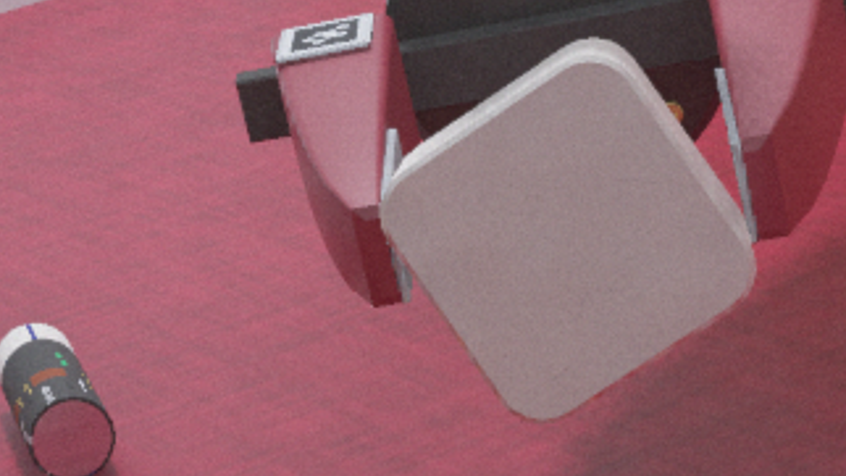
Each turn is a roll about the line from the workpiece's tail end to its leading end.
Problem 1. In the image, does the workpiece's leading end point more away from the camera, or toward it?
Toward

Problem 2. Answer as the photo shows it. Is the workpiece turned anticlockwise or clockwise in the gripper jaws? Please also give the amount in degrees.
Anticlockwise, 24 deg
